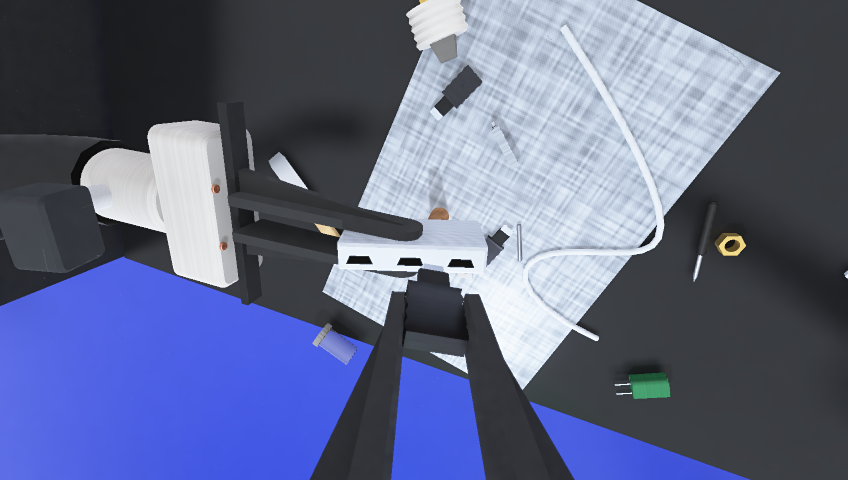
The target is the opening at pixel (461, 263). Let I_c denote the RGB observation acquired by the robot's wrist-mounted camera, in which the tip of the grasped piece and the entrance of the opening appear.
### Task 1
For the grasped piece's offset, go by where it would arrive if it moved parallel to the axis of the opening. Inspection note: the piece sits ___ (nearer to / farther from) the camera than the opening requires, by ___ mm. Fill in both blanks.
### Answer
Nearer to, 4.1 mm
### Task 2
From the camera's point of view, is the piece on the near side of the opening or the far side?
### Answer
The near side.
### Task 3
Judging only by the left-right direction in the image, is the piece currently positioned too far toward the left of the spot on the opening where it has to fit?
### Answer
Yes
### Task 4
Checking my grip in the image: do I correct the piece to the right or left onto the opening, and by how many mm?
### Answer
Right, 13.5 mm
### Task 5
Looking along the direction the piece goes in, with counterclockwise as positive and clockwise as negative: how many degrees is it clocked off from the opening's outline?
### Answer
-9°
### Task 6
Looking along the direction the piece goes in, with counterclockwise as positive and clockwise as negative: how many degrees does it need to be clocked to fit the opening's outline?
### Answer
9°
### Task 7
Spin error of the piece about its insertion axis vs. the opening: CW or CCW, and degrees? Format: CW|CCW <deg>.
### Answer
CW 9
